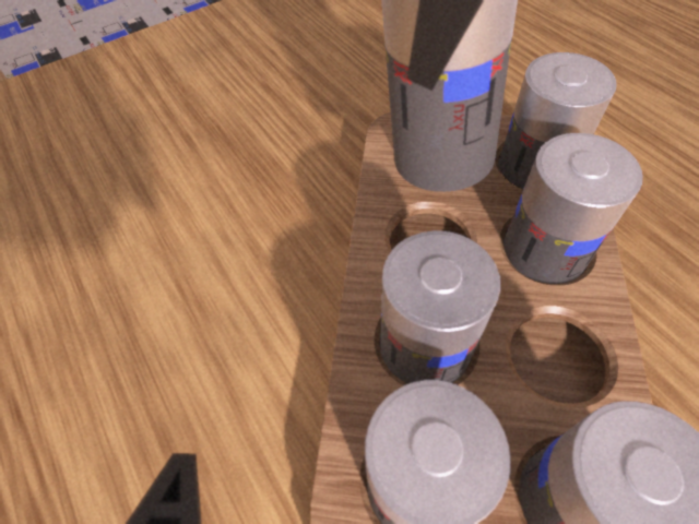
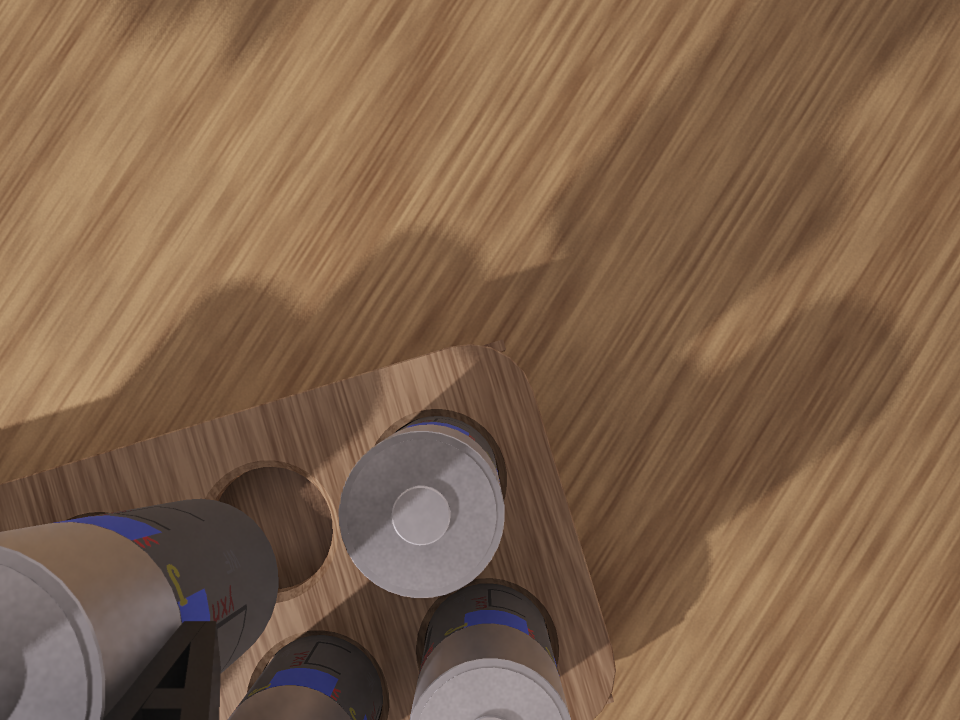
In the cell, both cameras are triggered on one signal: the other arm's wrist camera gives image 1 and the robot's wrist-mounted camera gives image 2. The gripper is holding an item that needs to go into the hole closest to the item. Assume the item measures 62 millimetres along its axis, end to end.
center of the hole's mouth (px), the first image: (430, 236)
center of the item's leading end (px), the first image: (443, 156)
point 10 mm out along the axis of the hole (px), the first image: (433, 221)
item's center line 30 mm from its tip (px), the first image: (445, 76)
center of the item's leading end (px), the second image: (194, 584)
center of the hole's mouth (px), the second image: (267, 531)
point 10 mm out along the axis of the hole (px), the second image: (254, 541)
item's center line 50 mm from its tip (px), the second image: (16, 669)
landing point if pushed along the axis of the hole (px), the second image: (268, 531)
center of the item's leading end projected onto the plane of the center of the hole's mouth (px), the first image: (430, 236)
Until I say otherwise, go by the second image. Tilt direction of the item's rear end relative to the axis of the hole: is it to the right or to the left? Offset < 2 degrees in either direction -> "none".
none
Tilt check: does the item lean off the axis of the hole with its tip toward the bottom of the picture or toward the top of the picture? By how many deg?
down, 6 degrees
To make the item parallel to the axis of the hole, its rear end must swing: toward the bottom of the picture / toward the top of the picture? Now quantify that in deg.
down, 6 degrees
